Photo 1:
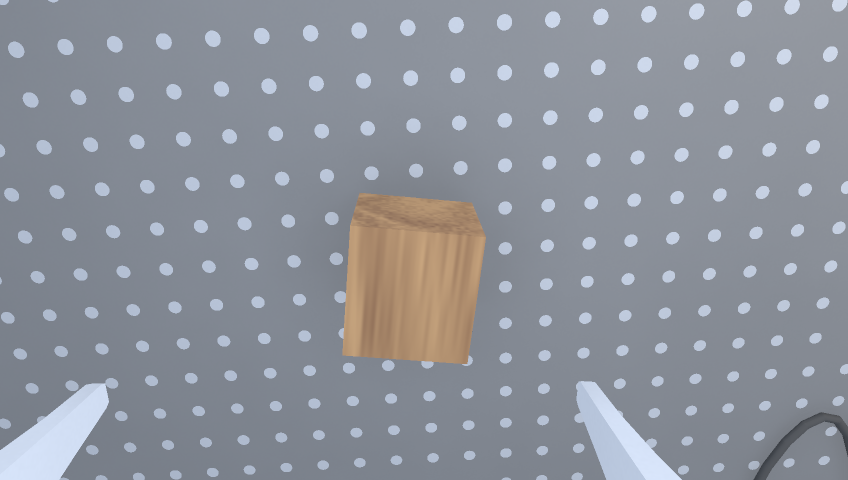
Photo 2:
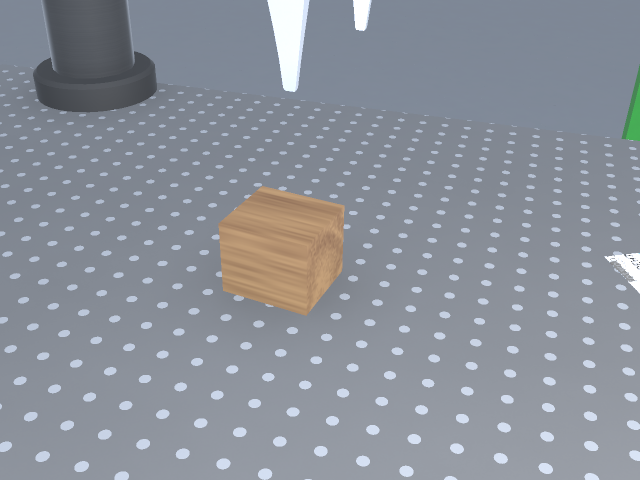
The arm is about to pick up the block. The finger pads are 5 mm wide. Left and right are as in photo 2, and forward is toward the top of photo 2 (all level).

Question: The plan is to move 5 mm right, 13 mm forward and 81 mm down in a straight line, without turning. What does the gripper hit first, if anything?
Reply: The block
